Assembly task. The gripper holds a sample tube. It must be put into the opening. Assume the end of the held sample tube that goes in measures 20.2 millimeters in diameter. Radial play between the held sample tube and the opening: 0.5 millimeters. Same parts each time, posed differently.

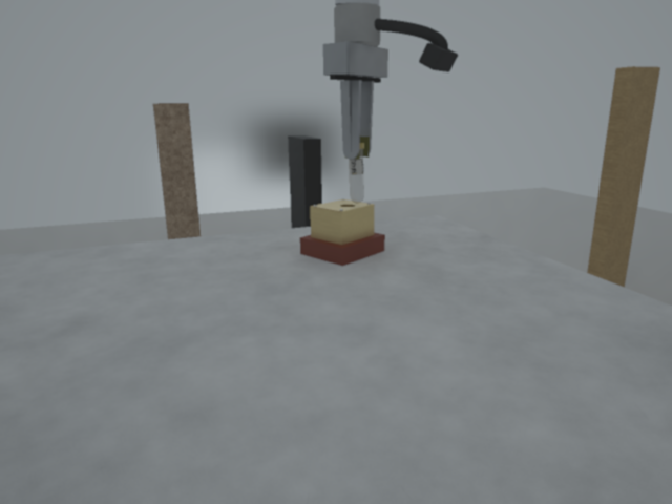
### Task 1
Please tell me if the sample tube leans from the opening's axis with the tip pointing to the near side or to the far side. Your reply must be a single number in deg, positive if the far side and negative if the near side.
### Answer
0
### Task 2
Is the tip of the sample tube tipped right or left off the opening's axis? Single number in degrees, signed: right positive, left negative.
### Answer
2
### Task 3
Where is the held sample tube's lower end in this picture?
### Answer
[357, 202]
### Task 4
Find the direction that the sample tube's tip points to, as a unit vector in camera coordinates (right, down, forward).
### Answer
[0.04, 0.96, 0.27]

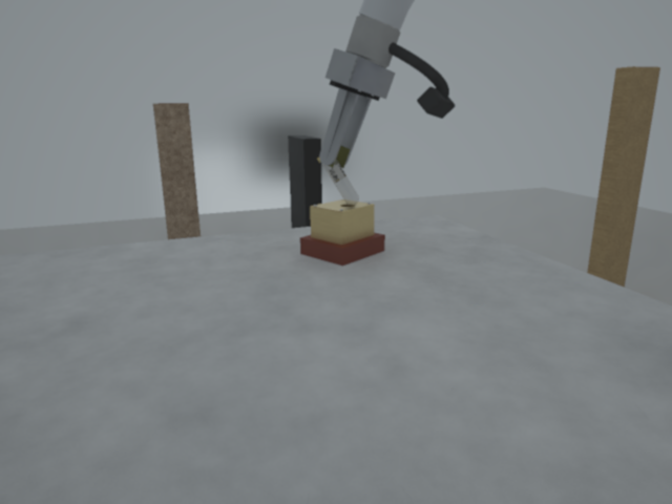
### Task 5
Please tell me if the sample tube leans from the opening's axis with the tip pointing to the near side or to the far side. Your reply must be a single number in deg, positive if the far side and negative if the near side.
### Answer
-5
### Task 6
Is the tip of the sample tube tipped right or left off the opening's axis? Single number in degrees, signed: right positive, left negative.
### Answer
31
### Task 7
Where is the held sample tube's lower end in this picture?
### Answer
[355, 204]
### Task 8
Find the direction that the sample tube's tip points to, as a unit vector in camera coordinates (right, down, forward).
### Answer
[0.52, 0.84, 0.15]

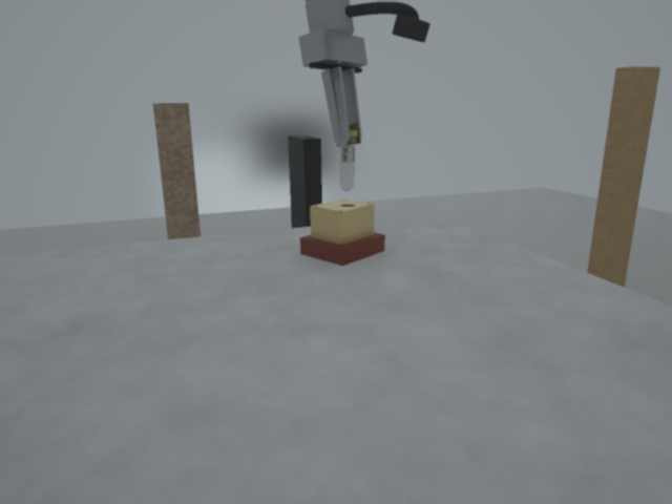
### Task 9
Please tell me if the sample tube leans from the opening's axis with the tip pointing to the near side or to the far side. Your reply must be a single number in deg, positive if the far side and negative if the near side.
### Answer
-3
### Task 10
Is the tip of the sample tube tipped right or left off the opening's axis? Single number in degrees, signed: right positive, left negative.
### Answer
-2
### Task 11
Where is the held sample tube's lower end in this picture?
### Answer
[346, 191]
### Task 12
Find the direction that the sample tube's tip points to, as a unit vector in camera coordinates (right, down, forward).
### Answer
[-0.02, 0.97, 0.23]

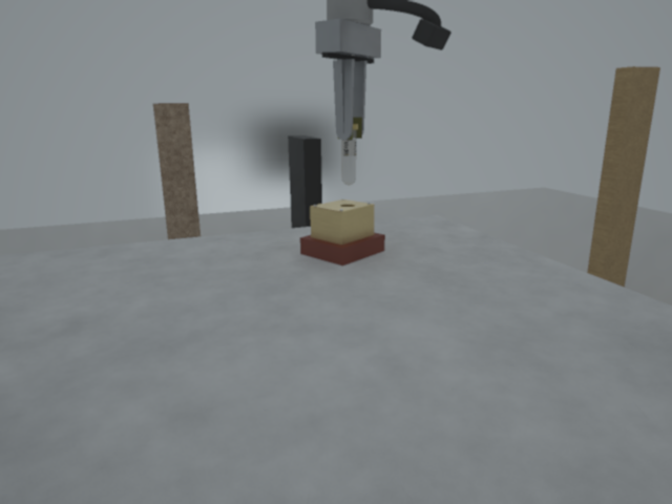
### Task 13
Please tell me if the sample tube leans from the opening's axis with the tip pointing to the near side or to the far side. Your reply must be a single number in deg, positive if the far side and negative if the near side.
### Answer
-1
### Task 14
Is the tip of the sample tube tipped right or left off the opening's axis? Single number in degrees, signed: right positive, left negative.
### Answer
0
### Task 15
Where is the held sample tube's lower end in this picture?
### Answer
[348, 185]
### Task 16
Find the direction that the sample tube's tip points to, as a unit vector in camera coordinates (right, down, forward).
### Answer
[0.01, 0.96, 0.27]

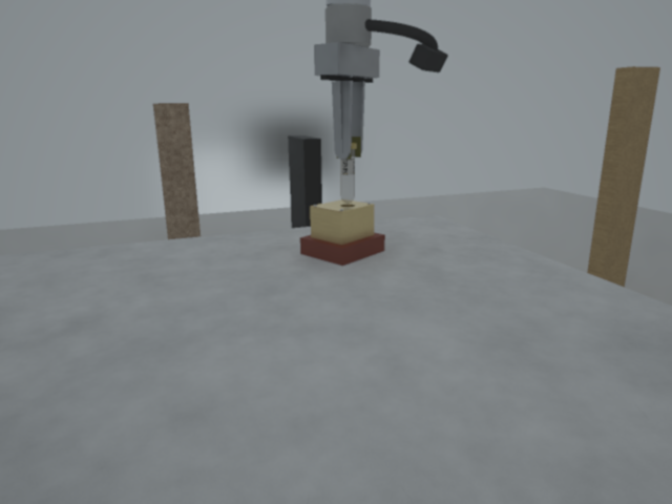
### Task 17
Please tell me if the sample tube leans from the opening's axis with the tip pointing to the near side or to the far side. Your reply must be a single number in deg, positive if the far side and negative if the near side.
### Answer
0
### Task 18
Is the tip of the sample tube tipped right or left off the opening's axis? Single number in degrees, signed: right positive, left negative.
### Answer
0
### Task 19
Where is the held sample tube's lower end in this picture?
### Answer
[347, 202]
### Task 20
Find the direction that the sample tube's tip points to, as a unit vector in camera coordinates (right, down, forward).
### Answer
[0.01, 0.96, 0.27]

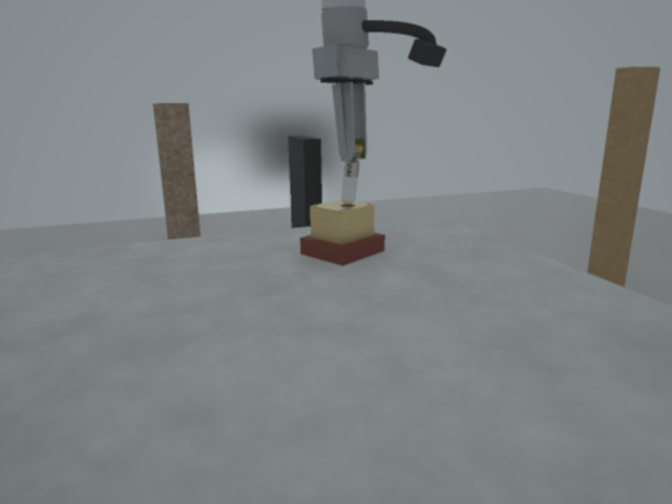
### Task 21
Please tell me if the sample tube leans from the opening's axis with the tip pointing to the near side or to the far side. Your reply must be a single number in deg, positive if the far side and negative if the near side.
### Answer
3
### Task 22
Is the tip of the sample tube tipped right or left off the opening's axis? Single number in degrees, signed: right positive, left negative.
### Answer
-6
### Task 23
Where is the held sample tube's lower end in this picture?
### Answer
[347, 204]
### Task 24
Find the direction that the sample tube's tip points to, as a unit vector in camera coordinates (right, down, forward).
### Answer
[-0.09, 0.94, 0.33]
